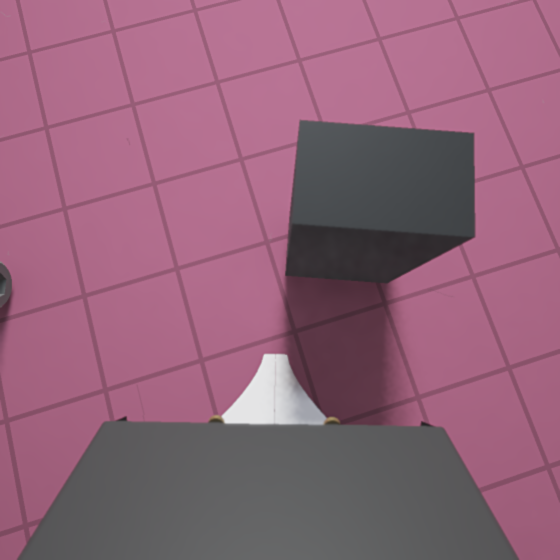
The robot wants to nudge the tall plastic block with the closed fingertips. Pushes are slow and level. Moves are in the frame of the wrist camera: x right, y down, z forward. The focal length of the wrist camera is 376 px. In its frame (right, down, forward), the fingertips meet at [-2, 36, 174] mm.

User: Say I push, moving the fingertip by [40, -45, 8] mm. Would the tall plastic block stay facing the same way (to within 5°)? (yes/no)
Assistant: no

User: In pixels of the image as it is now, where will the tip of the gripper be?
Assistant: [358, 261]

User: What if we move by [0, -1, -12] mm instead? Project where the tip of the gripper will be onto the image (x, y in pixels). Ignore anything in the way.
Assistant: [275, 360]

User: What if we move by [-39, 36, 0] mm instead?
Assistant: [190, 435]
